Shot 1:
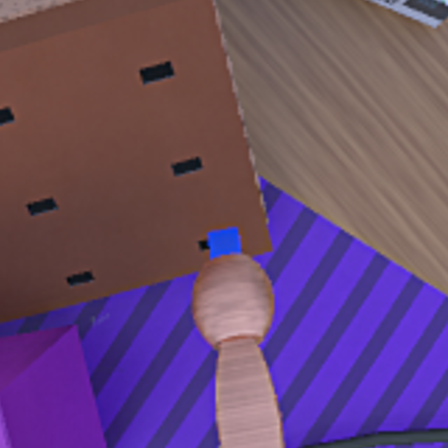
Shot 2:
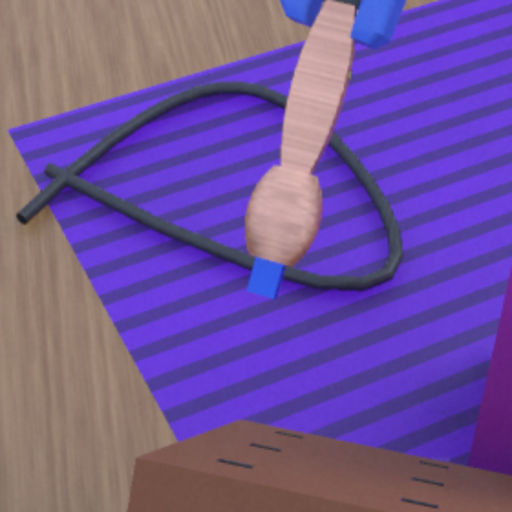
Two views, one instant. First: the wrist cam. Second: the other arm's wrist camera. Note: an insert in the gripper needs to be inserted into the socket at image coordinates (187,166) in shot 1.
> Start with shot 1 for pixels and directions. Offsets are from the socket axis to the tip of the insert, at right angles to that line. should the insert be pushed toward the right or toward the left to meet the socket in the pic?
toward the left
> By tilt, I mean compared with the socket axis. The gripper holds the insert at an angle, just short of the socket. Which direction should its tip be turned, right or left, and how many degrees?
Left, 5.4 degrees
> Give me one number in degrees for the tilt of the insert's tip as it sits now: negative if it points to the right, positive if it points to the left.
-5.4°
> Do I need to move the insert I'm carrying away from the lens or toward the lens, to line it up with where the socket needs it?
I need to move it away from the lens.
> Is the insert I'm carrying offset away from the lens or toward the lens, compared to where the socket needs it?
It's offset toward the lens.
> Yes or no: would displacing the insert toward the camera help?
No
